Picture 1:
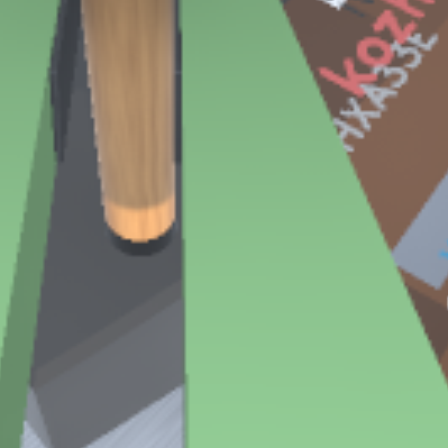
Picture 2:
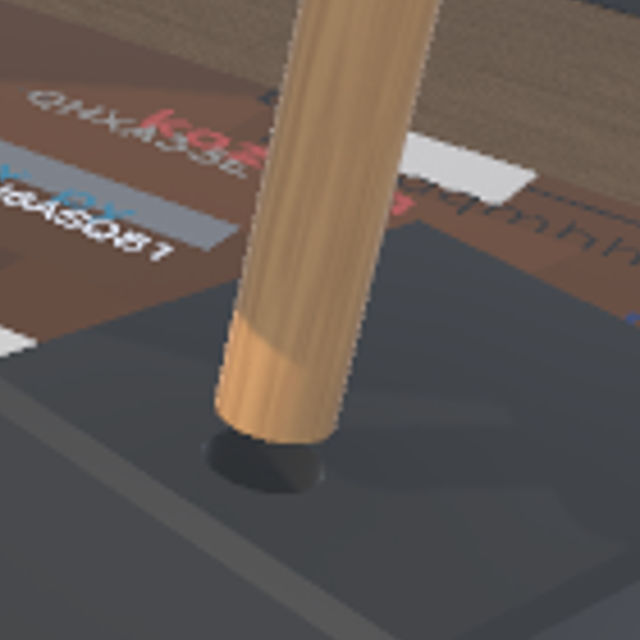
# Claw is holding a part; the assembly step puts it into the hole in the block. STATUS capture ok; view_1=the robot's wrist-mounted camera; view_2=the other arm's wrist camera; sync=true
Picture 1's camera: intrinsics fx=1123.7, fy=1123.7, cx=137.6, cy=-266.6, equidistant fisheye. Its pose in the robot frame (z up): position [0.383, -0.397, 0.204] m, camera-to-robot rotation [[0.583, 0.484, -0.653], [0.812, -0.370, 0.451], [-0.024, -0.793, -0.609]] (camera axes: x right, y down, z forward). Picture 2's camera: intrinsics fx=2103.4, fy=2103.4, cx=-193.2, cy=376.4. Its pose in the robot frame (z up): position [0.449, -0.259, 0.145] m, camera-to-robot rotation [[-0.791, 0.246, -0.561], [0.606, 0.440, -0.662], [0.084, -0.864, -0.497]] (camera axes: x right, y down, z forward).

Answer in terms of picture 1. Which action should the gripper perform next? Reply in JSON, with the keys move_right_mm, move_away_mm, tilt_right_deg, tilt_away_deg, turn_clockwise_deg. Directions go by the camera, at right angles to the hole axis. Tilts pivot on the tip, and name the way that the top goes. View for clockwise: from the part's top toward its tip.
{"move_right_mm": 0.0, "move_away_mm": 0.0, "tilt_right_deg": 0, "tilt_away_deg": 0, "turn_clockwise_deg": 0}
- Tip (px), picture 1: (140,209)
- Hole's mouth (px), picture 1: (140,225)
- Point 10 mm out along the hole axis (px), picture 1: (139,193)
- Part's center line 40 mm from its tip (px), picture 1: (130,50)
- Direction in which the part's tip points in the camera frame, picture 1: [0.03, 0.80, 0.61]
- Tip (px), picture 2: (275,412)
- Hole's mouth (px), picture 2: (263,460)
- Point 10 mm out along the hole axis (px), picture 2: (286,361)
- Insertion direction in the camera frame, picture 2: [-0.08, 0.86, 0.50]
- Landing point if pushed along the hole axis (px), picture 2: (264,460)
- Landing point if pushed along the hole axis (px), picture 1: (140,225)
